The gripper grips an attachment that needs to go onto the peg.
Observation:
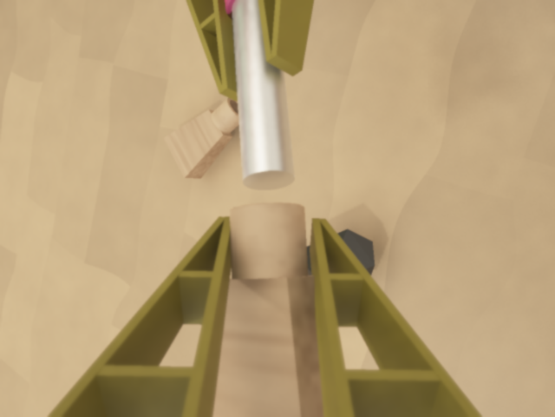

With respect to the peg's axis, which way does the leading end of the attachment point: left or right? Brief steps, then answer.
Leading end at (267, 207)
30 mm back along its center line: (272, 337)
If it were straight, that would be at (277, 338)
The difference has a component of 5.1 px left
At about 4.46 px/mm, that's 5.1 / 4.46 = 1.1 mm
Its rear end leans asin(1.1 / 30) = 2° that way, so its leading end points right
Answer: right
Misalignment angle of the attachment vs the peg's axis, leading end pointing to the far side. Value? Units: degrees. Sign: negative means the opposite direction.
-11
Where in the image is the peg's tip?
(268, 180)
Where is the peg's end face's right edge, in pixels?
(294, 178)
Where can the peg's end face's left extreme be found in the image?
(242, 182)
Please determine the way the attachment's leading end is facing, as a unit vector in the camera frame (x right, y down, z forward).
[-0.04, -0.99, 0.13]
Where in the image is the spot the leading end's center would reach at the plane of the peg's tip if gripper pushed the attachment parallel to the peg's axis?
(265, 181)
